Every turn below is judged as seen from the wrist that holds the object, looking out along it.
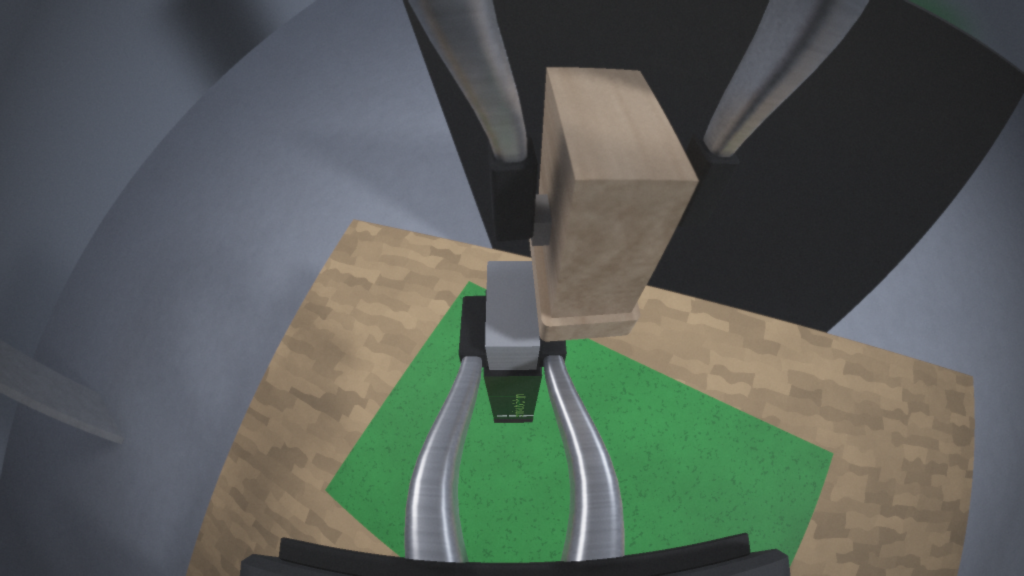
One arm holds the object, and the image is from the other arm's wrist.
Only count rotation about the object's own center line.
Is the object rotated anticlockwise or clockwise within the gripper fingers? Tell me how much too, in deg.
clockwise, 3 degrees
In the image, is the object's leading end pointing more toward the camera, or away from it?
away
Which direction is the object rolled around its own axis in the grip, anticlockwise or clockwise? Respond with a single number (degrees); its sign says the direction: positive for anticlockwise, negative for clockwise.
-3
